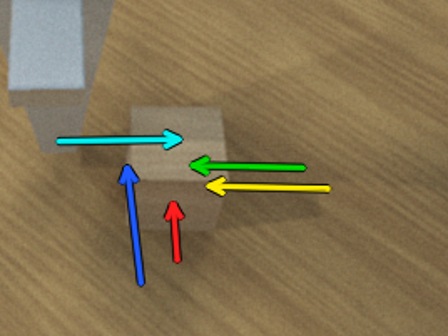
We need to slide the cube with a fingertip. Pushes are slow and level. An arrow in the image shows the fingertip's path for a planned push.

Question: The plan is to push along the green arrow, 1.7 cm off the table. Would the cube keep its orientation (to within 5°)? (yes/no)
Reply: yes
